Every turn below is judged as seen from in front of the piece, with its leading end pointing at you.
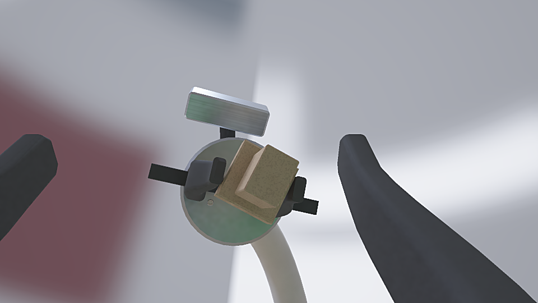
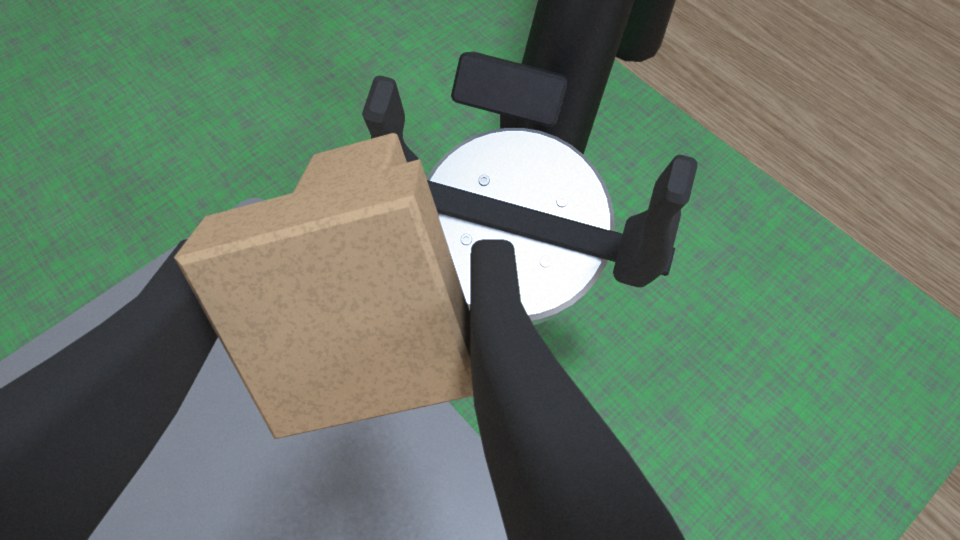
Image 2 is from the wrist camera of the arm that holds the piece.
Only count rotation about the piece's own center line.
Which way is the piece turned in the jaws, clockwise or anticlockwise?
clockwise
